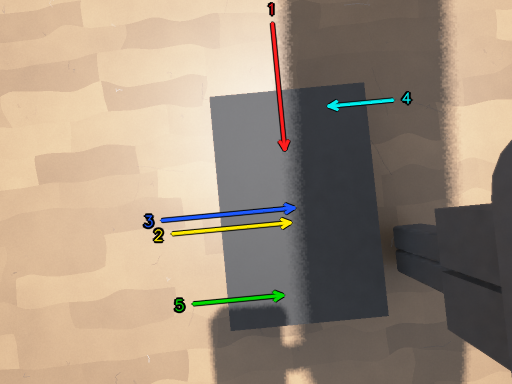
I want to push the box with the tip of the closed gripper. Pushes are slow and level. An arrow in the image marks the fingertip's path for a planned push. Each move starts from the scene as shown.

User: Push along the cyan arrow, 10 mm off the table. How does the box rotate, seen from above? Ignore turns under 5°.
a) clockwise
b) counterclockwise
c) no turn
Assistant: b

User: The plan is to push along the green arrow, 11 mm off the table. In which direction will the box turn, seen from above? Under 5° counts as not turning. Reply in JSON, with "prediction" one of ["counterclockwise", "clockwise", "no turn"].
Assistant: {"prediction": "counterclockwise"}
